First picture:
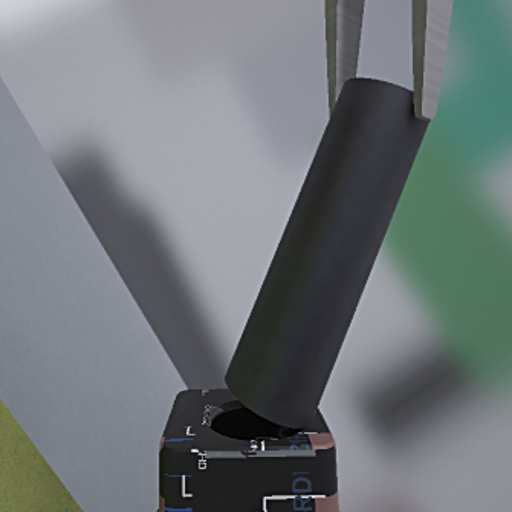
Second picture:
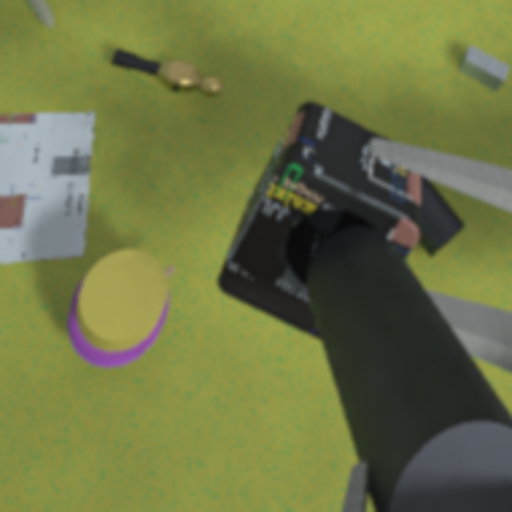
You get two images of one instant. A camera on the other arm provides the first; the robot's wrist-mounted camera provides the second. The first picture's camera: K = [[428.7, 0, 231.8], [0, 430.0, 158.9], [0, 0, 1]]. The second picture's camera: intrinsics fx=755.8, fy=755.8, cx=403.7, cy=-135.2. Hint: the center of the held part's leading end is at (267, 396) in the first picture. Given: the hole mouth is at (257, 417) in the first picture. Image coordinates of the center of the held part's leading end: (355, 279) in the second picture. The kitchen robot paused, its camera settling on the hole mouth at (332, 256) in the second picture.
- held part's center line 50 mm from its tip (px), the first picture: (333, 231)
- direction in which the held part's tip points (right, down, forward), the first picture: [-0.39, 0.92, -0.06]
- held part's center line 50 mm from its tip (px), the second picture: (402, 374)
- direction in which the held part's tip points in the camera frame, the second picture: [-0.25, 0.13, 0.96]
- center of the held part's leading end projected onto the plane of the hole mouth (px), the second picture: (358, 258)
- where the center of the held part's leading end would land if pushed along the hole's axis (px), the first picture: (268, 426)
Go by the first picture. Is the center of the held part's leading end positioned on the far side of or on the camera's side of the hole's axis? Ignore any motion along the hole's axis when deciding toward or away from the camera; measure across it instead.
camera's side
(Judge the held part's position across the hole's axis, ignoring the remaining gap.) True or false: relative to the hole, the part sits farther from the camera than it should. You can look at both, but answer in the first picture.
False
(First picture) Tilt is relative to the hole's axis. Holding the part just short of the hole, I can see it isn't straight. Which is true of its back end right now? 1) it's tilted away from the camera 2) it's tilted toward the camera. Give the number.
2
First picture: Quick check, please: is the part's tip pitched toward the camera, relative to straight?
No
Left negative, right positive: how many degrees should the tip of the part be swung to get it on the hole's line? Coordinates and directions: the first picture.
24°
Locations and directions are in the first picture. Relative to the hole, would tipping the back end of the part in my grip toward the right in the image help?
No
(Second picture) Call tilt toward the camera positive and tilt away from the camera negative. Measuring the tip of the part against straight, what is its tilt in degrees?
-21°
